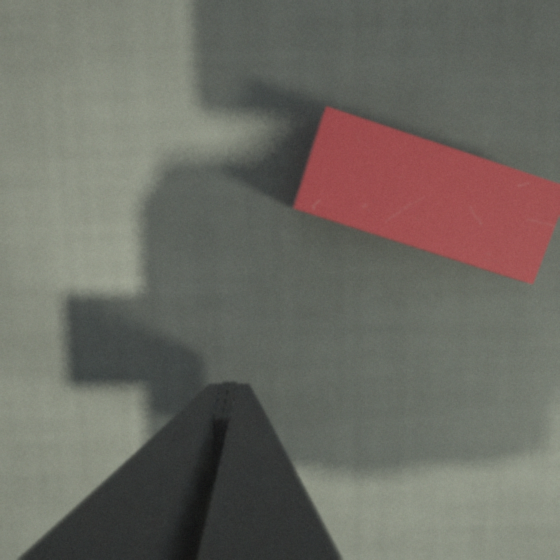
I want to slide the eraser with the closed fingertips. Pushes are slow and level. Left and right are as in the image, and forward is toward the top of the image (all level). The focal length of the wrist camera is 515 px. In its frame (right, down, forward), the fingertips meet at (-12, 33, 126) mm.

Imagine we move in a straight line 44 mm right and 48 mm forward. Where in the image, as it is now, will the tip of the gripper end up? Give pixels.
(418, 217)

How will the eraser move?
It slides along with almost no turn.

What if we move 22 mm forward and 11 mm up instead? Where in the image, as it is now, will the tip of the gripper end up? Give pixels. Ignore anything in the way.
(225, 336)

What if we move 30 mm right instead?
(351, 412)
